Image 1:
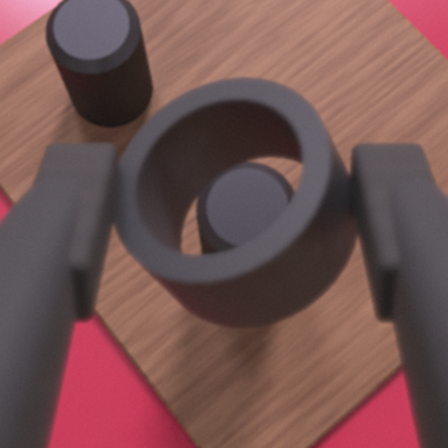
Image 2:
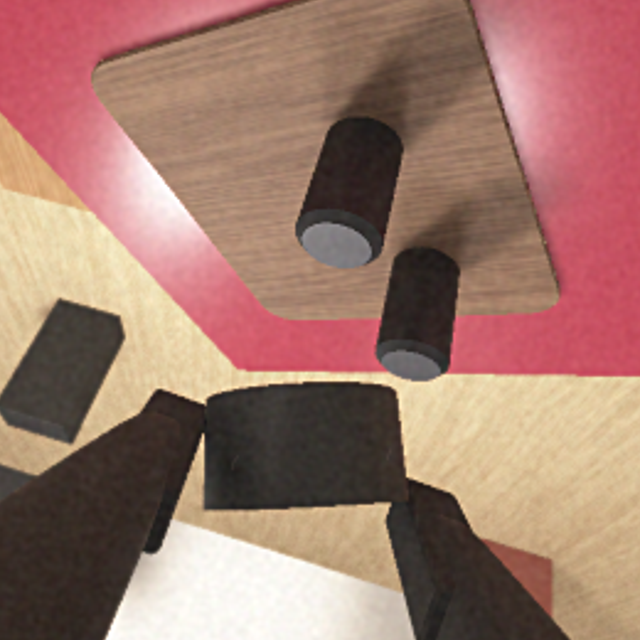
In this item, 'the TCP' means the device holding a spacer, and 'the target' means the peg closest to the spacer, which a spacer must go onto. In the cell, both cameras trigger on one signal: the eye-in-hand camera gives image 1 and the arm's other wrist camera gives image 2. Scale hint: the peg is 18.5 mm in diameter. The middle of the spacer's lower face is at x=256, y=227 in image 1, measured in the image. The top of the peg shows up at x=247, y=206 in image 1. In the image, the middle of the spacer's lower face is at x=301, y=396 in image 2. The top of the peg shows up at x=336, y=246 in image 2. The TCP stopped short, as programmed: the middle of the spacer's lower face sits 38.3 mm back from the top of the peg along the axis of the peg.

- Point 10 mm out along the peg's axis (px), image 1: x=248, y=189
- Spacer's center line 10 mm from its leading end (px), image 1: x=229, y=190
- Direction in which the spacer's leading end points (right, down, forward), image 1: [0.35, 0.53, 0.77]
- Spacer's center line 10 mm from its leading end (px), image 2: x=304, y=470
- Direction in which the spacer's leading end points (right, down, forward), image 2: [-0.05, -0.90, 0.43]
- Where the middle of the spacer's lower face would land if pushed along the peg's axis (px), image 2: x=353, y=204
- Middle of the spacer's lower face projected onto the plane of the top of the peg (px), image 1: x=251, y=286

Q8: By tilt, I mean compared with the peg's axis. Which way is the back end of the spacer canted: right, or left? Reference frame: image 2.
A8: It's canted right.

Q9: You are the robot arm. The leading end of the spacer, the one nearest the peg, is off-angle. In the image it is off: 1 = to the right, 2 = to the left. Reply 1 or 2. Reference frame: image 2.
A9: 2

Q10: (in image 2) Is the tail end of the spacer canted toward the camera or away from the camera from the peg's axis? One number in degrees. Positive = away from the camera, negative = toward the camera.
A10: +16

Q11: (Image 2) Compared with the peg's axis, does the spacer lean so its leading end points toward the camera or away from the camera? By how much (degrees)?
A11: Toward, 16 degrees

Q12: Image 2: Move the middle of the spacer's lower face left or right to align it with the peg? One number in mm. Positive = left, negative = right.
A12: +1

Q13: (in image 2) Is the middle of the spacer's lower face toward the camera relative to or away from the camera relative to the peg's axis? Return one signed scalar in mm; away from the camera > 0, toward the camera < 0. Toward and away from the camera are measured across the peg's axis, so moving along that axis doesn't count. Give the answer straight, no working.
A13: -14

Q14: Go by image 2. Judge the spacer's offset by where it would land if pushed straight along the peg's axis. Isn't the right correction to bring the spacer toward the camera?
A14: No
